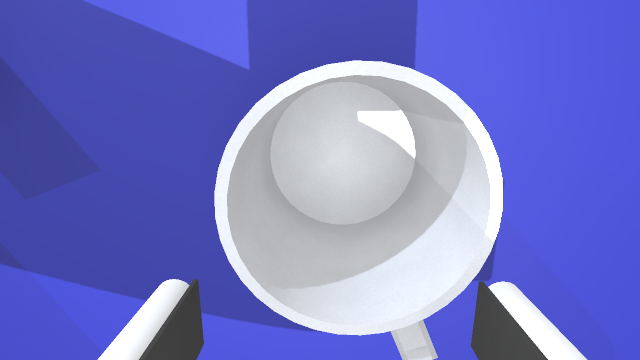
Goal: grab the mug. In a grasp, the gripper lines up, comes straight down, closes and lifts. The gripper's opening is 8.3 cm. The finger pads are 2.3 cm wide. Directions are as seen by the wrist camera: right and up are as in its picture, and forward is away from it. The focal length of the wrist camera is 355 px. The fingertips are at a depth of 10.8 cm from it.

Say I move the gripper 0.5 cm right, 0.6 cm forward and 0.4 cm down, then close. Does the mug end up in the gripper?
No

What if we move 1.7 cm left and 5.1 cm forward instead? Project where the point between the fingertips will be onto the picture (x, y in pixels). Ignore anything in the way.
(294, 270)

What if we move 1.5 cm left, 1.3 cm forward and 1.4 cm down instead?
(290, 341)

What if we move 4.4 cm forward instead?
(332, 274)

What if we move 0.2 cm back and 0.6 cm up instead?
(337, 296)
